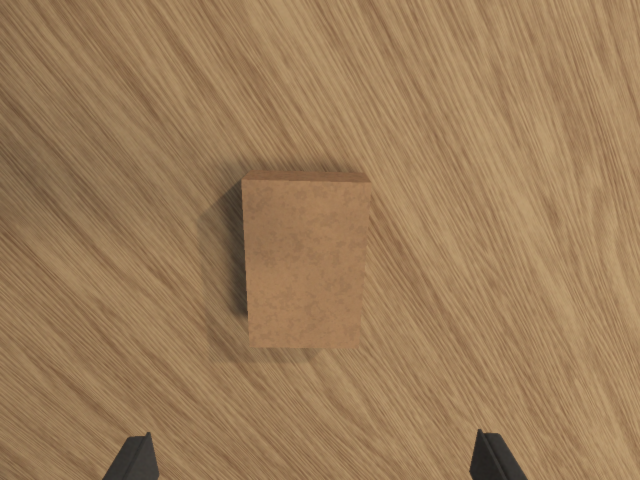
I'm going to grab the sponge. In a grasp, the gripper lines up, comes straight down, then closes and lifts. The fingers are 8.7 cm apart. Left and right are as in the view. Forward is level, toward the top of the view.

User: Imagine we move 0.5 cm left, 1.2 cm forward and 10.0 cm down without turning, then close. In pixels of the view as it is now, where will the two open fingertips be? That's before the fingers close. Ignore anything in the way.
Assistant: [221, 263] and [389, 262]

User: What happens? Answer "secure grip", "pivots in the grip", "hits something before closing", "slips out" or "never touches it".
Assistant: never touches it

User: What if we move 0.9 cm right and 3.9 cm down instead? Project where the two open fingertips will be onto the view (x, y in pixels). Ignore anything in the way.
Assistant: [223, 358] and [454, 356]

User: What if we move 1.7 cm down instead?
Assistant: [177, 405] and [451, 403]
